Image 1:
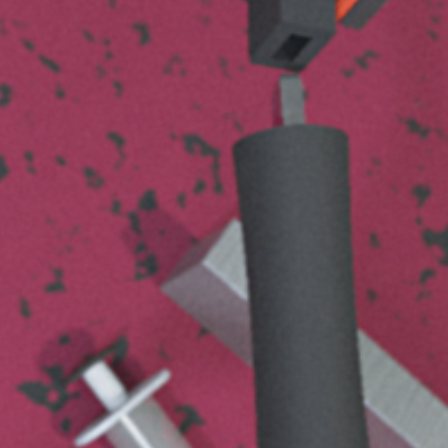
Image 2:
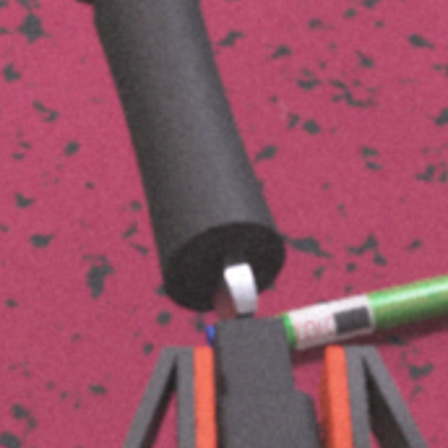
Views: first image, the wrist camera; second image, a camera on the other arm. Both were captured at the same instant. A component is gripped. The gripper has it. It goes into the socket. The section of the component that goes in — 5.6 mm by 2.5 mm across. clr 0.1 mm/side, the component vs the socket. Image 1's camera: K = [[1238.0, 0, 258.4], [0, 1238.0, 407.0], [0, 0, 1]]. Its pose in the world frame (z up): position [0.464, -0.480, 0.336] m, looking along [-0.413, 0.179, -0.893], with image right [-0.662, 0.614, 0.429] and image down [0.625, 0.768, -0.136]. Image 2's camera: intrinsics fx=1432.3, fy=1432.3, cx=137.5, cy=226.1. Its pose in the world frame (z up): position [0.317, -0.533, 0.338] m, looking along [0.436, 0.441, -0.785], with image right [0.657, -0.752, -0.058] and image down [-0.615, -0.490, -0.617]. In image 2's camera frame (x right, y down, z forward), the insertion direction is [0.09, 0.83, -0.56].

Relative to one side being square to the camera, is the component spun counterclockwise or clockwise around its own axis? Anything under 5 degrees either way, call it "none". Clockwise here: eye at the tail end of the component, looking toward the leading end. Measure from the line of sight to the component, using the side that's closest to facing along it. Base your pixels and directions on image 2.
counterclockwise

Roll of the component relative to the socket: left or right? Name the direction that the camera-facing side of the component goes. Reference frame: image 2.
right

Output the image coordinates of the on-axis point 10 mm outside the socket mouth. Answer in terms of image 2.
x=233, y=259

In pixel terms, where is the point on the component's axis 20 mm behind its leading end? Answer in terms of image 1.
x=298, y=253

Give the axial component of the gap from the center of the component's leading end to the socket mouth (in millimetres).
3

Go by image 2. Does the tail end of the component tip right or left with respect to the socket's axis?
left

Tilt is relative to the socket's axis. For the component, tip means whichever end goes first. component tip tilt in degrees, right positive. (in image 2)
7

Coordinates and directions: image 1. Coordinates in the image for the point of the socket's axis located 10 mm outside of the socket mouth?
x=293, y=129

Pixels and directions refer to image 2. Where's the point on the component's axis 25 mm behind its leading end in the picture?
x=188, y=150

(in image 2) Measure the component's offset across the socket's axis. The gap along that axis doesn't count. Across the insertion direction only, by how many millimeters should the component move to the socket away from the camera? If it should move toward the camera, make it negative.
-2 mm

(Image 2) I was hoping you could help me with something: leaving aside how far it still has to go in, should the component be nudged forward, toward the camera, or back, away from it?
forward

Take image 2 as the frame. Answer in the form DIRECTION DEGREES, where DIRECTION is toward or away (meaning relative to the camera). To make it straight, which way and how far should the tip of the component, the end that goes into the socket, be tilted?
away 6

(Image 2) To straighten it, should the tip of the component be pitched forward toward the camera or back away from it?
The tip should be pitched back away from the camera.

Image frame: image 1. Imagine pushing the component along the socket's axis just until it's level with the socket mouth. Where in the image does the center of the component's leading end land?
x=284, y=55

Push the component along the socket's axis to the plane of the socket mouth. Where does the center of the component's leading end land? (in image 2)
x=245, y=351

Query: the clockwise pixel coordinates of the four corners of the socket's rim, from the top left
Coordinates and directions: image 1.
x=291, y=33, x=313, y=37, x=292, y=62, x=270, y=58

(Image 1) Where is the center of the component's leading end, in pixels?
x=285, y=80

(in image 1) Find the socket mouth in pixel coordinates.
x=291, y=48

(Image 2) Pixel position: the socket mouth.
x=246, y=343

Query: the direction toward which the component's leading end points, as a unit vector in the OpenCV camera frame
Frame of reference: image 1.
[-0.07, -0.99, 0.08]

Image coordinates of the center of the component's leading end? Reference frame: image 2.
x=241, y=325
